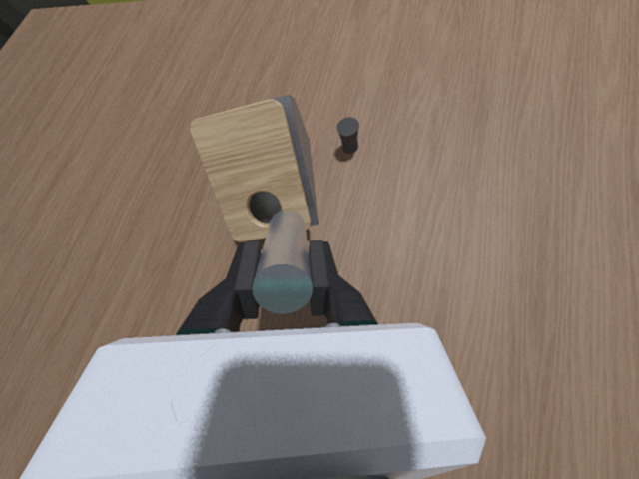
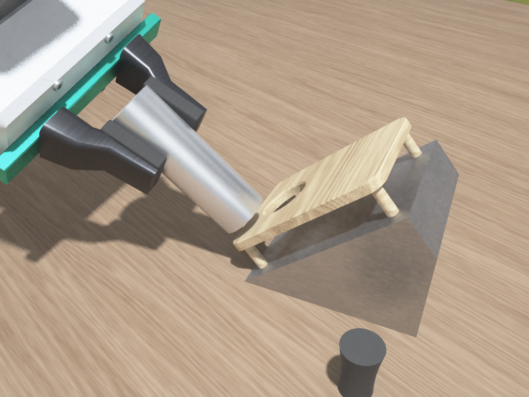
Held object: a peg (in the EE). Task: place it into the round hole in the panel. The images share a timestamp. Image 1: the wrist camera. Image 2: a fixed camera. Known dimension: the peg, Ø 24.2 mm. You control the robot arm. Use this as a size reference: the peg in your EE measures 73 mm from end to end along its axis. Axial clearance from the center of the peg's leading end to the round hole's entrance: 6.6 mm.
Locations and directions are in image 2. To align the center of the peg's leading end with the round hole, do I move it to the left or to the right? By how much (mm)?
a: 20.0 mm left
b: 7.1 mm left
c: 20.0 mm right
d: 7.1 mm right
c
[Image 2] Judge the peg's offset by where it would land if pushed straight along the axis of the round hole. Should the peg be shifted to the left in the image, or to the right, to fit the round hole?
It should be shifted to the right.
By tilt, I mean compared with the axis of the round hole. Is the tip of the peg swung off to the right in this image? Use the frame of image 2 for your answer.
Yes.
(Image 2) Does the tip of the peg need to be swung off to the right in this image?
No.
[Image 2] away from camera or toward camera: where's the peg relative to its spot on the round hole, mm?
toward camera, 2.6 mm
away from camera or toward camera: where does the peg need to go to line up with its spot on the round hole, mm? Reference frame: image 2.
away from camera, 2.6 mm
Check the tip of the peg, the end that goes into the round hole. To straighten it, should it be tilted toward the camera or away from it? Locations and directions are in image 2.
Toward the camera
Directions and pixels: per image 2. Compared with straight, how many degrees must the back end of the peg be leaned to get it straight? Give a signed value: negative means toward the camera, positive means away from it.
+6°
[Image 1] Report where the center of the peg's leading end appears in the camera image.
(287, 226)
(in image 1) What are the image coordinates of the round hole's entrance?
(263, 209)
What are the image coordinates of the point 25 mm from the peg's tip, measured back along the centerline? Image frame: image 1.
(286, 241)
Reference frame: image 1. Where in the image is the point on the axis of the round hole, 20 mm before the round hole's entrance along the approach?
(254, 218)
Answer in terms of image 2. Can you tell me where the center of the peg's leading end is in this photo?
(244, 213)
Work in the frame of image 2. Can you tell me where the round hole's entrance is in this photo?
(284, 198)
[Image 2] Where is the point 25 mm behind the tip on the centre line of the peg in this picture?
(206, 178)
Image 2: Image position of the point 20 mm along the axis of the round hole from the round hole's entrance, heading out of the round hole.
(259, 165)
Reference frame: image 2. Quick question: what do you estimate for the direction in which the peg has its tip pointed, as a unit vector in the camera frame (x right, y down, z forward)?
[0.68, 0.66, 0.32]
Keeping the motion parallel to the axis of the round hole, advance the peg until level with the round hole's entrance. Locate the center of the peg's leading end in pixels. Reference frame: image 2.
(252, 224)
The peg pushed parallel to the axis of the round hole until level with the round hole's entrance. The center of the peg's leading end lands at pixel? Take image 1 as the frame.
(289, 223)
